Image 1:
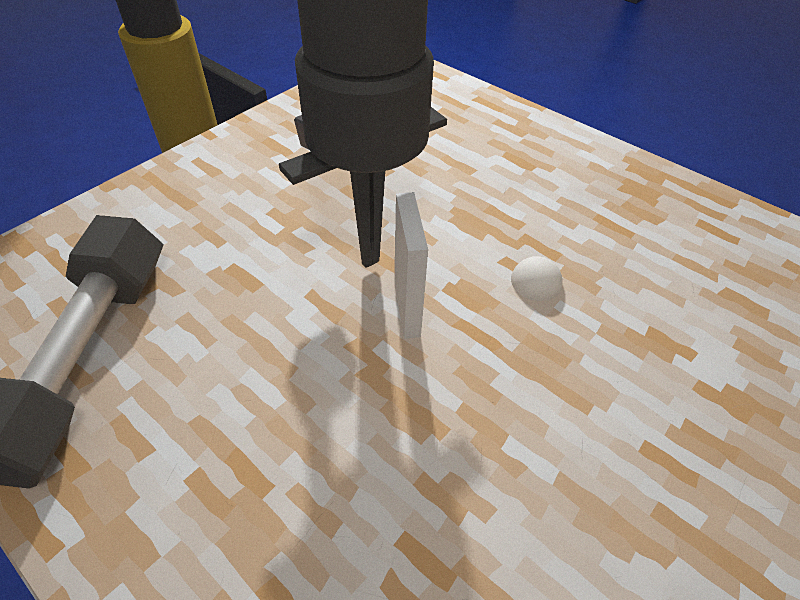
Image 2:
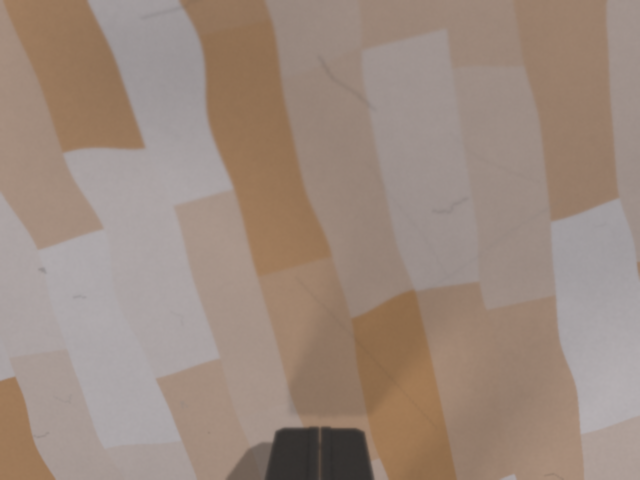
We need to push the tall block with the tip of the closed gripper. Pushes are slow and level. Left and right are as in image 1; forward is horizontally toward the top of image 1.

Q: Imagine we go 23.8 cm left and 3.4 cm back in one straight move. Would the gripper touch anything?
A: Yes.
